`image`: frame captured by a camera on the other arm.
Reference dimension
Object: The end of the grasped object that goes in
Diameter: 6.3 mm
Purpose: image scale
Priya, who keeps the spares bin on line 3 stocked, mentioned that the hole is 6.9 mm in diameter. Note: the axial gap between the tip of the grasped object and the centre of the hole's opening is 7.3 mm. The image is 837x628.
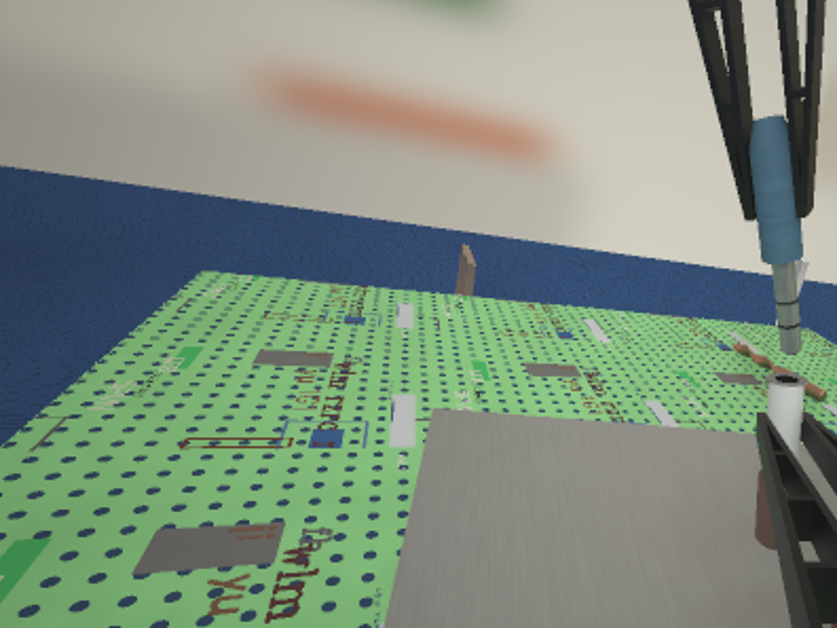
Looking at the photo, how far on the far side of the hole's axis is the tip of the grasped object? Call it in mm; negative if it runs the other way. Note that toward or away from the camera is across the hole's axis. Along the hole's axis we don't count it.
5

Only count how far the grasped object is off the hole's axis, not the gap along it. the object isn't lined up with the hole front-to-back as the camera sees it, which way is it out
back, away from the camera

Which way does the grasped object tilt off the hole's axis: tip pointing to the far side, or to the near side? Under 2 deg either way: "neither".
far side

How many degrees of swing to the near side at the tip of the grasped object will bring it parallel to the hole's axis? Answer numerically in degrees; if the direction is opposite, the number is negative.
12

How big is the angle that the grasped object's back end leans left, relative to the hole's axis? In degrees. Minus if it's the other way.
8
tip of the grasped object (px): (791, 351)
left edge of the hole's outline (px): (775, 378)
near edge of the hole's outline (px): (786, 383)
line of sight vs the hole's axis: 71 deg
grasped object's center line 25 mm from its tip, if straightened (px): (797, 269)
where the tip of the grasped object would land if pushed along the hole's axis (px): (790, 374)
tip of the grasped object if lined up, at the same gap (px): (788, 355)
